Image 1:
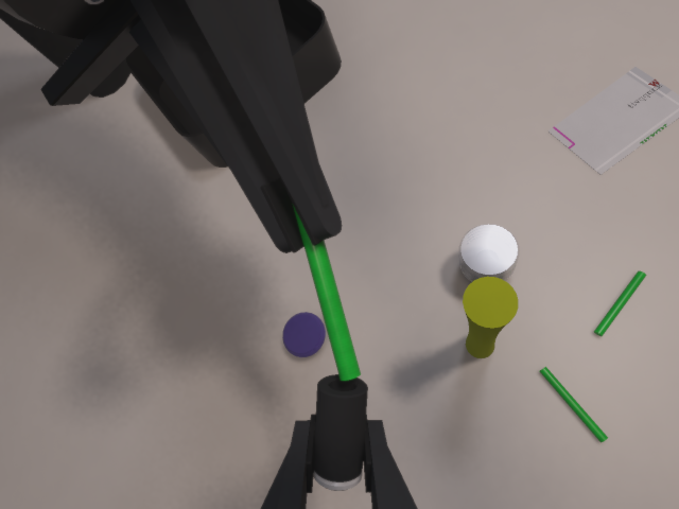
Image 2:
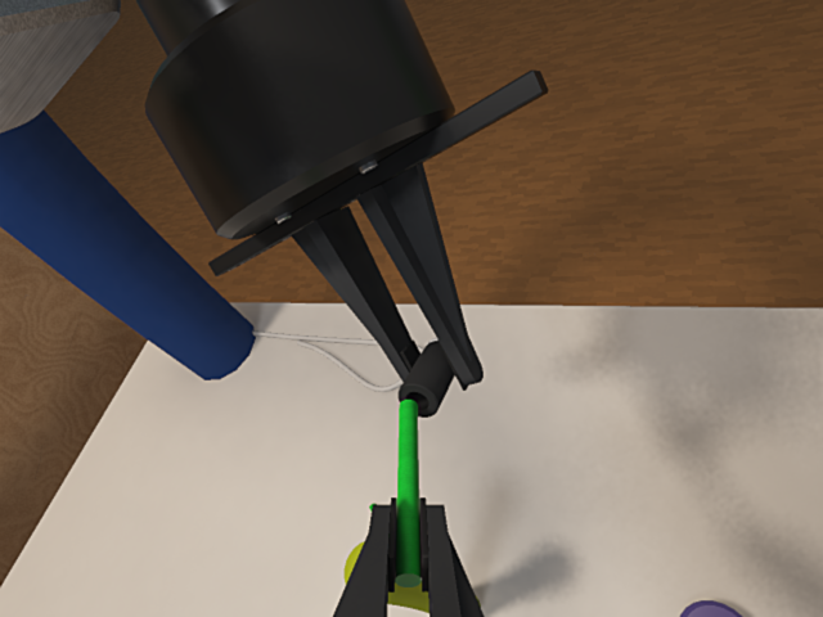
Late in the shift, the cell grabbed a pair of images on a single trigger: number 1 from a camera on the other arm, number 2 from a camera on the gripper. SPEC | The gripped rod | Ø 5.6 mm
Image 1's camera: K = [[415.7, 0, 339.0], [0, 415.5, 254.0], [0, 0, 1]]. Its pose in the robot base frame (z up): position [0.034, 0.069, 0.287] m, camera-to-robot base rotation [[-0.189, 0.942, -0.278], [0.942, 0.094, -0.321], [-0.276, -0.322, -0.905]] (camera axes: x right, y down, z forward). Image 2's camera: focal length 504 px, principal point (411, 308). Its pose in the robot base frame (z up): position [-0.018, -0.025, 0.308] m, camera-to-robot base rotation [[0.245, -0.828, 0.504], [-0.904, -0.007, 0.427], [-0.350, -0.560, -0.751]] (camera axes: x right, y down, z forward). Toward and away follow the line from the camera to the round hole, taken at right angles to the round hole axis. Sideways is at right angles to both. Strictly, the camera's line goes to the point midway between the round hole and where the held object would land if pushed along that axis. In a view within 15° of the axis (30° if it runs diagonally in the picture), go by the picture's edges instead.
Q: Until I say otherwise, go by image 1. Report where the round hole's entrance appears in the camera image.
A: (342, 384)
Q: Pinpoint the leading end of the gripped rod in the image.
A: (350, 376)
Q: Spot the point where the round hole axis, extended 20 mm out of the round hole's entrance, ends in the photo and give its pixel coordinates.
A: (347, 310)
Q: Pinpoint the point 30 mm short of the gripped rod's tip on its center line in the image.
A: (320, 265)
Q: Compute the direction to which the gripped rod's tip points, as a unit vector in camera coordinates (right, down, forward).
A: [0.27, 0.96, -0.07]
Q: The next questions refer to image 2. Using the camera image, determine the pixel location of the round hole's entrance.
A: (417, 401)
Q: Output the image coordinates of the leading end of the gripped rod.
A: (408, 406)
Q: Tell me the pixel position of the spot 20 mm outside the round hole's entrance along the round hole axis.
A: (390, 450)
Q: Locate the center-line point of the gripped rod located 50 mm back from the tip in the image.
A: (408, 570)
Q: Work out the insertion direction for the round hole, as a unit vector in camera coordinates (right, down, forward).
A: [0.37, -0.51, 0.77]
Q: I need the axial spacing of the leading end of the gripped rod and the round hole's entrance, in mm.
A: 2.5 mm
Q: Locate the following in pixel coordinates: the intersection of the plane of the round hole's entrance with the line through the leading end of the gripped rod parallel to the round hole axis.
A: (411, 401)
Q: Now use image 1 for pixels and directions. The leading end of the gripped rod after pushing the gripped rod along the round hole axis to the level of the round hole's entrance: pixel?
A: (350, 385)
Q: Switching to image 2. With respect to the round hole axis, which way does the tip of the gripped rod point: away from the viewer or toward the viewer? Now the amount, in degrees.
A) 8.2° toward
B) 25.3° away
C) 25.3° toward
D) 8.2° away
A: D
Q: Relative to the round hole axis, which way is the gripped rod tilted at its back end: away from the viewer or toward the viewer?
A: Toward
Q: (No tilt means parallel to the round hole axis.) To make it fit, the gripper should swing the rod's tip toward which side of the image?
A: Right
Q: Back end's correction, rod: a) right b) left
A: b
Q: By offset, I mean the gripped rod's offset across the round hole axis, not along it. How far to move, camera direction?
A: 1.1 mm toward the camera.
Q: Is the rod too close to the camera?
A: No.
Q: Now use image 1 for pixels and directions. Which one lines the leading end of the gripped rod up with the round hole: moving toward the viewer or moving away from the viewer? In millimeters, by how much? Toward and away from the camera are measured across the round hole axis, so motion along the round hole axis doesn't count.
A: Away, 0.6 mm
